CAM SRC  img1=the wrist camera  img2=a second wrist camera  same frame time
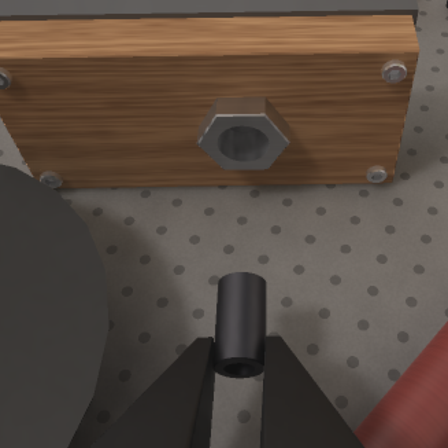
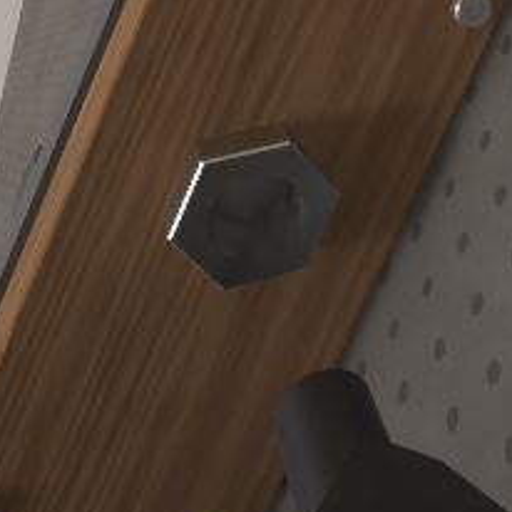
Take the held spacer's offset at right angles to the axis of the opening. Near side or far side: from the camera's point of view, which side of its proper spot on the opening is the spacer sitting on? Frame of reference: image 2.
Near side

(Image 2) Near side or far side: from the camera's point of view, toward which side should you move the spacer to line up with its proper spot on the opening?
Far side
